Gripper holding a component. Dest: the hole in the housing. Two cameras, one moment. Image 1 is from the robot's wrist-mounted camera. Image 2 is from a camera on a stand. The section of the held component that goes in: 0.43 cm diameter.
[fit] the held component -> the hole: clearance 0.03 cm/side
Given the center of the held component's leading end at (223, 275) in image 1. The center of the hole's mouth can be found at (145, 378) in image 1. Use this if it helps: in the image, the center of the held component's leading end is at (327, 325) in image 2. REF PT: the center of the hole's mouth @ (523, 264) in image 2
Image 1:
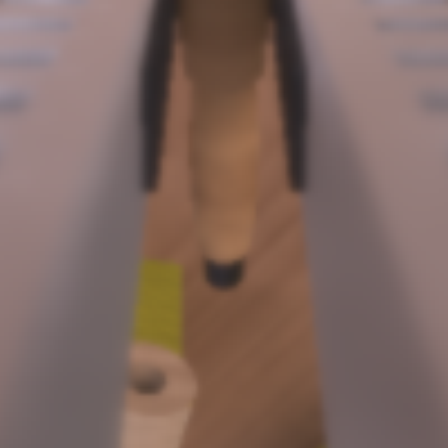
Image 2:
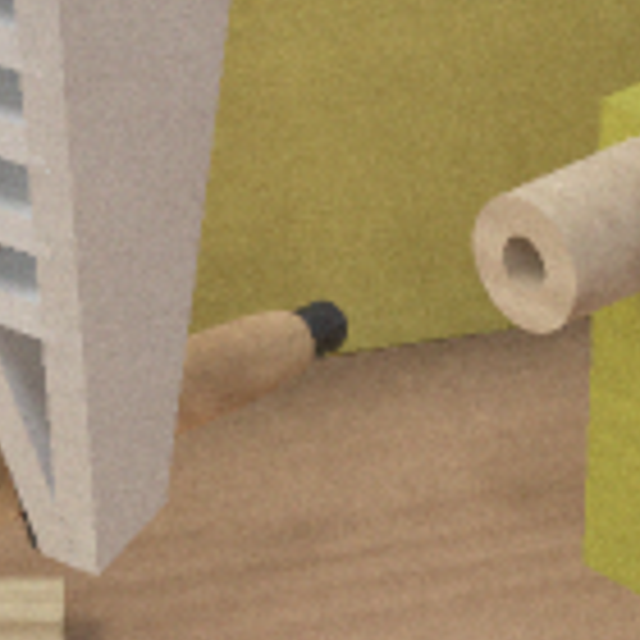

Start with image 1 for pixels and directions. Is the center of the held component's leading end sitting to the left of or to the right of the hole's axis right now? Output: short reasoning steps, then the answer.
Leading end at (223, 275), hole at (145, 378)
Gap along the axis ≈ 15.9 mm
Pushed straight in, it lands at (193, 375)
Its miss has a component of 45.0 px to the right
Scale that way ≈ 8.88 px/mm
Offset = 45.0 / 8.88 = 5.1 mm
So: right
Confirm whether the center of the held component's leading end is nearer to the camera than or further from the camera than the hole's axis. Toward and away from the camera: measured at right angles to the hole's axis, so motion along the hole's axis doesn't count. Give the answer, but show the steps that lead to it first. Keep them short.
Image 1: leading end at (223, 275), hole at (145, 378)
Image 2: leading end at (327, 325), hole at (523, 264)
Let g be the gap along the axis, d the offset away from image 1's camera, and s the offset to the right in image 1
s ≈ 5.1 mm
In image 1 it looks 13.0 mm out along the axis: 0.71 g + 0.71 d - 0.02 s = 13.0
In image 2 it looks -2.0 mm across the axis (down is positive): 0.67 d - 0.74 s = -2.0
Solving: g = 15.8 mm, d = 2.6 mm
So: further
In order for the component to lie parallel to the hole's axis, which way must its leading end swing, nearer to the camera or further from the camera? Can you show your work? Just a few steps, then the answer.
If it were straight, the component would be seen about 50° from end-on
It's seen about 38° from end-on
Its rear end leans 50 - 38 = 12° nearer to the camera, so its leading end points further from the camera
So: nearer
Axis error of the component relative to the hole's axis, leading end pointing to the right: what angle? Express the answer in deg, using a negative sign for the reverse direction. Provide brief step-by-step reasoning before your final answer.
Leading end at (223, 275)
30 mm back along its center line: (223, 74)
If it were straight, that would be at (292, 44)
The difference has a component of 57.8 px to the left
At about 10.64 px/mm, that's 57.8 / 10.64 = 5.4 mm
Its rear end leans asin(5.4 / 30) = 10° that way, so its leading end points to the right
So: +10
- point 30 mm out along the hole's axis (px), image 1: (201, 175)
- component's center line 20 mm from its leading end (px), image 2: (174, 389)
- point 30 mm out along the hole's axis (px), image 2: (235, 393)
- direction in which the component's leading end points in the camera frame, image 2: [0.72, -0.32, 0.62]
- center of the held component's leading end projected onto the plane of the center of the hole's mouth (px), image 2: (476, 258)
